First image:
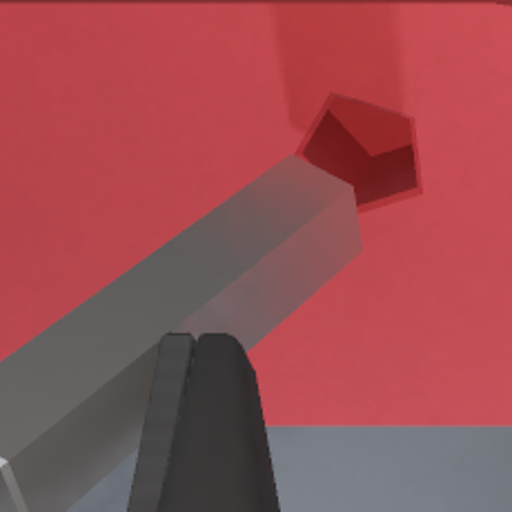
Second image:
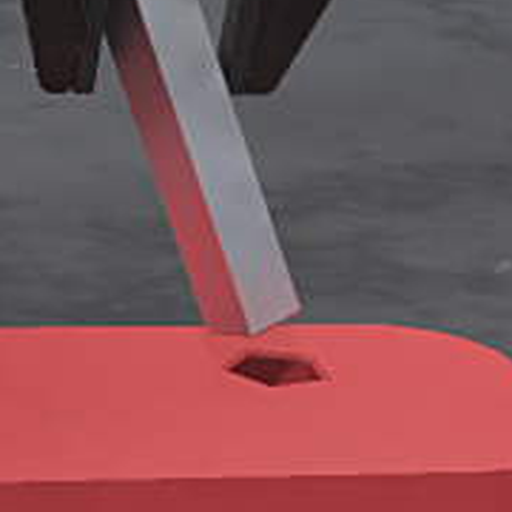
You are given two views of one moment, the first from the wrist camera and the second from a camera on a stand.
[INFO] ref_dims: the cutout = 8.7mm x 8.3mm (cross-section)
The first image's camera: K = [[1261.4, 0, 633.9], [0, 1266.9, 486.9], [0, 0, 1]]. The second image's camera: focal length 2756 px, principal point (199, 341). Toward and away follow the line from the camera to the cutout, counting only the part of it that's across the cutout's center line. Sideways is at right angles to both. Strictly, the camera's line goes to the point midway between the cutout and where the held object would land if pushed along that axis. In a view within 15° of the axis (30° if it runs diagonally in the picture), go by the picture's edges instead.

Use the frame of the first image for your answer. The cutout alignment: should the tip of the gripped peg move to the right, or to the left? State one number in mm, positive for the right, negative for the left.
1.4
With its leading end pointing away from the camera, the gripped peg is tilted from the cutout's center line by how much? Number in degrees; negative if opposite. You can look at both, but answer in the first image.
-11
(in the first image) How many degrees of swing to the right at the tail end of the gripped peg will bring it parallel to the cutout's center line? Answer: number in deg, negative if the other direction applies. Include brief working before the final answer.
Leading end at (319, 208)
30 mm back along its center line: (11, 451)
If it were straight, that would be at (209, 474)
The difference has a component of 199.5 px to the left
At about 20.1 px/mm, that's 199.5 / 20.1 = 9.9 mm
Its tail end leans asin(9.9 / 30) = 19° that way, so its leading end points to the right
Answer: 19
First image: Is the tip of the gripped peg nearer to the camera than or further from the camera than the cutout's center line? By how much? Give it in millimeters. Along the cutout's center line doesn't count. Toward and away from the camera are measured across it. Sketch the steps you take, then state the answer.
The first image: leading end at (319, 208), cutout at (362, 156)
The second image: leading end at (256, 317), cutout at (275, 367)
Let g be the gap along the axis, d the offset away from the first image's camera, and s the offset to the right in the first image
s ≈ -1.4 mm
In the first image it looks 4.6 mm out along the axis: 0.46 g + 0.89 d + 0.01 s = 4.6
In the second image it looks 4.1 mm out along the axis: 0.94 g - 0.32 d - 0.07 s = 4.1
Solving: g = 5.1 mm, d = 2.5 mm
Answer: further, 2.5 mm
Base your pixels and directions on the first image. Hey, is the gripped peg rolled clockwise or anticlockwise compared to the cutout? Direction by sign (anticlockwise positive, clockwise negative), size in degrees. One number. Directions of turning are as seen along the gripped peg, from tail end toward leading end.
0
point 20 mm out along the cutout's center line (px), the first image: (307, 298)
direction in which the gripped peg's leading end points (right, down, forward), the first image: [0.38, -0.59, 0.71]
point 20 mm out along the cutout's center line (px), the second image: (293, 141)
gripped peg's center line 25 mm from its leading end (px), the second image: (164, 47)
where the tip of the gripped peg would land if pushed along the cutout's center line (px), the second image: (252, 374)
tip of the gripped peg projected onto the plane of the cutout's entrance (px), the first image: (332, 176)
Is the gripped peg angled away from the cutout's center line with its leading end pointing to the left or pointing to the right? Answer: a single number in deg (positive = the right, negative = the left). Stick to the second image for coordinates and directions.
21
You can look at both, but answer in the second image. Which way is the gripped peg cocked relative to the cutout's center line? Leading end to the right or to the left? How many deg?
right, 21°
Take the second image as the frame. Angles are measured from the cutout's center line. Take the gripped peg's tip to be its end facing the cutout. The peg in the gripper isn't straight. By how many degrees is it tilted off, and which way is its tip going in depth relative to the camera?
7°, tip away from the camera
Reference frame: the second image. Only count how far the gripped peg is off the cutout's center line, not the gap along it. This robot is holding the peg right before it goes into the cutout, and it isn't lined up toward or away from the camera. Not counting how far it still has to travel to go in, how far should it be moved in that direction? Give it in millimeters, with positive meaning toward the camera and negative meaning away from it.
-2.2 mm
